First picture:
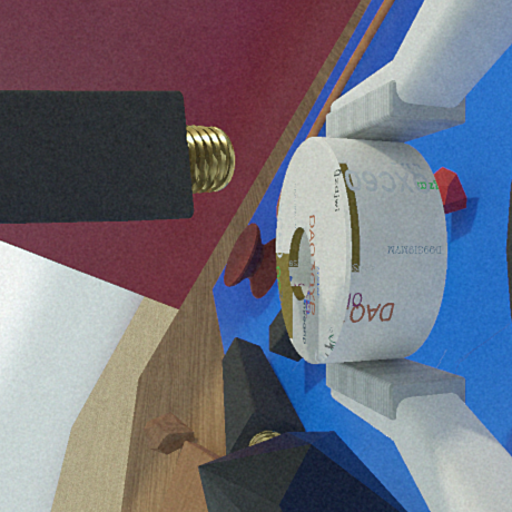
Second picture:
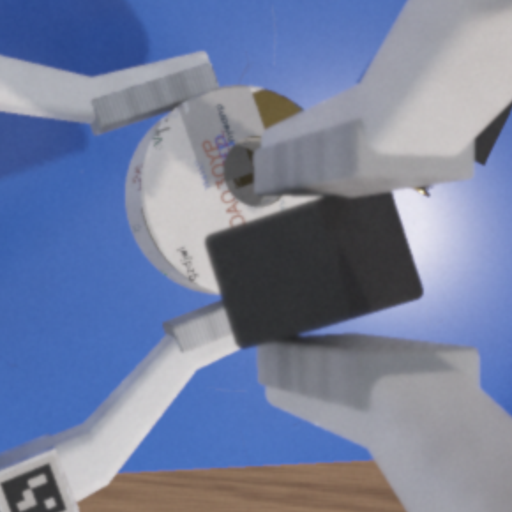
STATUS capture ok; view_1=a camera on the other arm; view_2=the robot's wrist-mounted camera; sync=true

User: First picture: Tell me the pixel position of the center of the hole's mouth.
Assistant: (299, 263)

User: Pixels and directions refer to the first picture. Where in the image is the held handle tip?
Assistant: (214, 159)

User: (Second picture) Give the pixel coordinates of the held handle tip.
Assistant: (356, 253)

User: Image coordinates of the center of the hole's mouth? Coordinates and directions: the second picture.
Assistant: (257, 171)

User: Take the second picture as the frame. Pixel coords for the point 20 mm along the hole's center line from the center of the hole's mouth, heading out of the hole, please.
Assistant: (285, 162)

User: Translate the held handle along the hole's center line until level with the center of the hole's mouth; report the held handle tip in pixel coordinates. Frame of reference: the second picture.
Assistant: (326, 255)

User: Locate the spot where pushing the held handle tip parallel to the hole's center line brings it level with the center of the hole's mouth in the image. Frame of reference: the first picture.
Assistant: (287, 163)

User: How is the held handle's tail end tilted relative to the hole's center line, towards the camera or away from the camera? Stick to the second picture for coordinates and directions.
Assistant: towards

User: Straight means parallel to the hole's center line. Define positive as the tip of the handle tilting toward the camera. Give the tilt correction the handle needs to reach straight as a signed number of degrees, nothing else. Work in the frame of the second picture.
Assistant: 31

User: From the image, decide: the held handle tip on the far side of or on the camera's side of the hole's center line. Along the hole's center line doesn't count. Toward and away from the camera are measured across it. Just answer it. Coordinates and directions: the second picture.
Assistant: far side

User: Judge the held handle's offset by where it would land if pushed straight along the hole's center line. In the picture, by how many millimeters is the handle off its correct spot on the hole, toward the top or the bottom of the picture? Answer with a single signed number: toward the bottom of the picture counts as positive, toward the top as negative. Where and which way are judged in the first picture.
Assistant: -24.5 mm

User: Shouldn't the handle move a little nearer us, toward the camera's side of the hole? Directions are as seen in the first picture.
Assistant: Yes

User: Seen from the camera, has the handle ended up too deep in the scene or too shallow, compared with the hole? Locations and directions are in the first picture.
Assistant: Too deep
